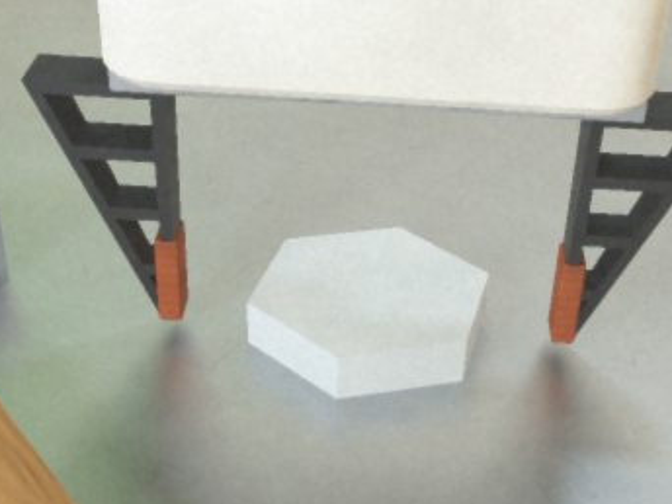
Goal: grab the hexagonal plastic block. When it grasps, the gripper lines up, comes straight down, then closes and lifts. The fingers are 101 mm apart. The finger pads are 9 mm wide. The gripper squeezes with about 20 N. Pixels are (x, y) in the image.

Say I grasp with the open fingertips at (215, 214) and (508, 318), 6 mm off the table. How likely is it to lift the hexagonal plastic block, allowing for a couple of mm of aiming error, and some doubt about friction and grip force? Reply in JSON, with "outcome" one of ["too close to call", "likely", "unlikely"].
{"outcome": "too close to call"}
